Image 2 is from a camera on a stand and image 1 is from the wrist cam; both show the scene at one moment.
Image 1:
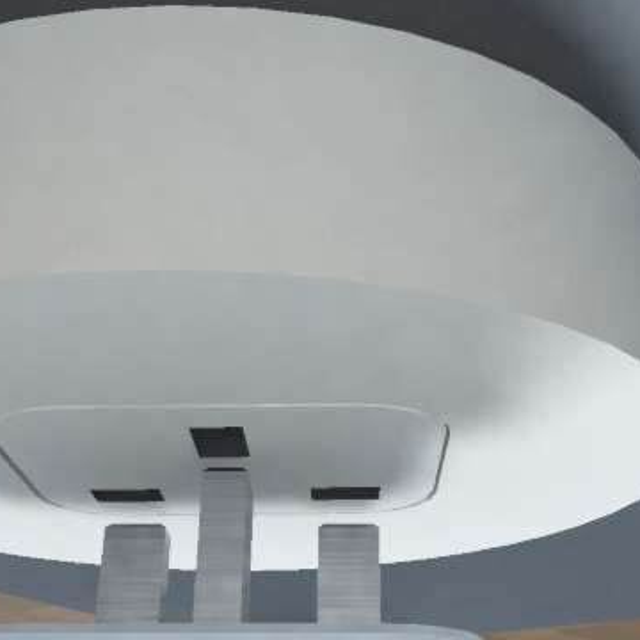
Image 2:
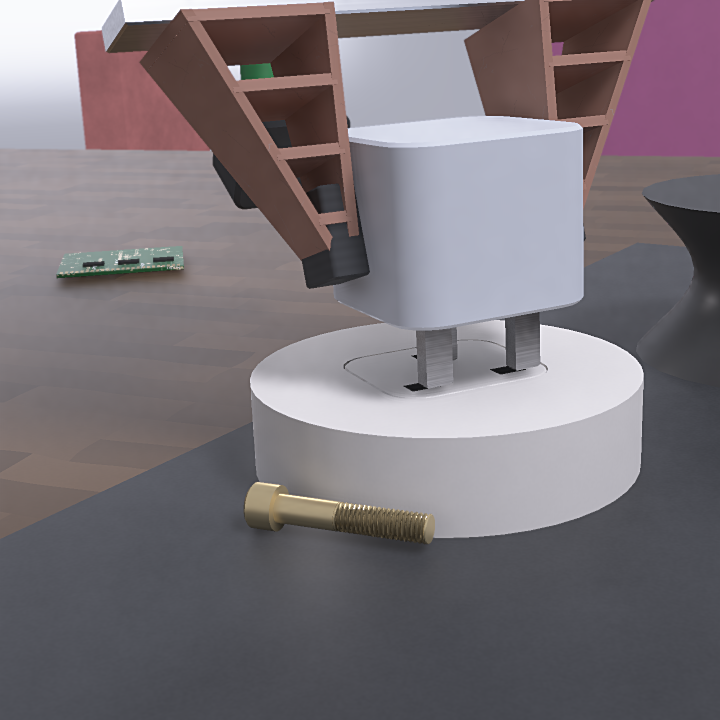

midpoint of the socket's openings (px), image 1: (228, 467)
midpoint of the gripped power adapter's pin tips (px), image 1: (236, 502)
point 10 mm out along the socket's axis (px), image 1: (223, 576)
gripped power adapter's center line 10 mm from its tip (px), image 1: (230, 608)
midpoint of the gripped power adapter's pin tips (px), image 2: (458, 365)
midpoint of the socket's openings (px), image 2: (444, 366)
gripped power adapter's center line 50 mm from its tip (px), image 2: (450, 138)
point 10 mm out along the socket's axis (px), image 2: (443, 324)
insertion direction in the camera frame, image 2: [0.04, 0.96, 0.29]
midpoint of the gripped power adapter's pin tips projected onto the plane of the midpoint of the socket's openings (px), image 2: (458, 372)
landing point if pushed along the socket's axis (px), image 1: (236, 484)
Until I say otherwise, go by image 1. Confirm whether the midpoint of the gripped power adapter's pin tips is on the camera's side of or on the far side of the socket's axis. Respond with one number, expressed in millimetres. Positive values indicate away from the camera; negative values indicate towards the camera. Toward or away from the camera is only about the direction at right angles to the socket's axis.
+6
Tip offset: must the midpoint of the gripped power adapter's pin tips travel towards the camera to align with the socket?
yes
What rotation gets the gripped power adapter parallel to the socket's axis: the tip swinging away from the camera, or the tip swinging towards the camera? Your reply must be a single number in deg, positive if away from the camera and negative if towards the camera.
-1
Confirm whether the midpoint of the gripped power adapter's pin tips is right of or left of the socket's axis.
right
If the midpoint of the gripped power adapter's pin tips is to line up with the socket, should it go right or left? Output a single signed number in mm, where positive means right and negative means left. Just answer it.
-1
